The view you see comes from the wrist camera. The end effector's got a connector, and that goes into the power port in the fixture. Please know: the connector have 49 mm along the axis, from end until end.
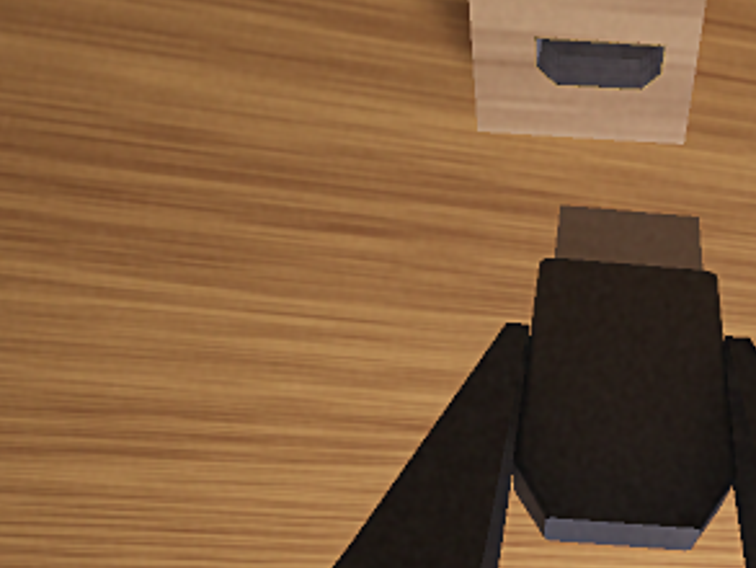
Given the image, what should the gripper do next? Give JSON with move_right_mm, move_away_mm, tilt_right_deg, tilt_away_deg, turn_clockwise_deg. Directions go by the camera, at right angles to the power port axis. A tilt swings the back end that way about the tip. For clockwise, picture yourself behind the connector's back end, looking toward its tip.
{"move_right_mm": -5.8, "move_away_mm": -16.4, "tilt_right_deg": 0, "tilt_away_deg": -7, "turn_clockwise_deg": -2}
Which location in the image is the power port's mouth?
(599, 65)
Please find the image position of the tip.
(626, 227)
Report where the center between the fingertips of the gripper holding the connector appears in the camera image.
(625, 351)
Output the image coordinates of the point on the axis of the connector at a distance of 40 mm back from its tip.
(622, 460)
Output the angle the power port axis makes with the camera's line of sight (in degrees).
28°
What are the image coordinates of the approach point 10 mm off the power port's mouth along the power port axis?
(597, 92)
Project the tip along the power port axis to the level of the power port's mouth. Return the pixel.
(627, 140)
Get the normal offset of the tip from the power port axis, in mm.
17 mm
